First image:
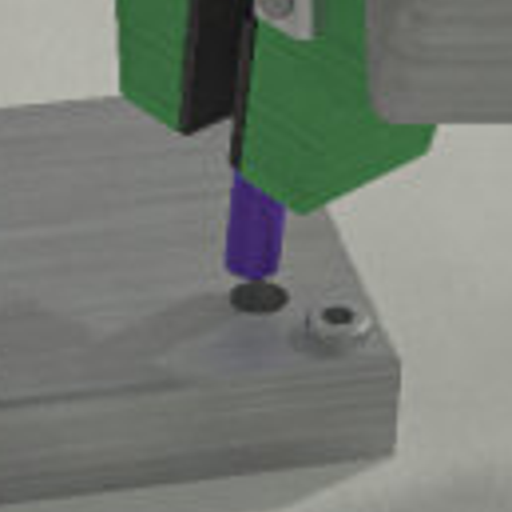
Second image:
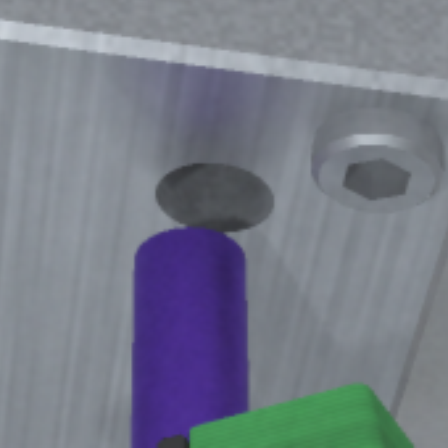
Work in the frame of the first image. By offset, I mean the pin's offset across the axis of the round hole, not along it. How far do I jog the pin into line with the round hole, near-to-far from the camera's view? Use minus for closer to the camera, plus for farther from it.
-1 mm
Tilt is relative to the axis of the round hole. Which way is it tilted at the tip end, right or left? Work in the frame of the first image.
left
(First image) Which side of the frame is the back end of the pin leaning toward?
Right
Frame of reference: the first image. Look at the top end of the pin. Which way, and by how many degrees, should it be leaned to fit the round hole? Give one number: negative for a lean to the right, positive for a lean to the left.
+5°
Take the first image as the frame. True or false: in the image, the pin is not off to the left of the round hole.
False
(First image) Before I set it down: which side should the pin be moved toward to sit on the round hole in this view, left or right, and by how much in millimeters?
Right, 1 millimeter
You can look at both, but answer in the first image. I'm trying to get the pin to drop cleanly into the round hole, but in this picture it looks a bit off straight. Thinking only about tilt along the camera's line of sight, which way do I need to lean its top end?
Away from the camera
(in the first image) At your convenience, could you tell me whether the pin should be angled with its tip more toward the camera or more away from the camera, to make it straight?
Toward
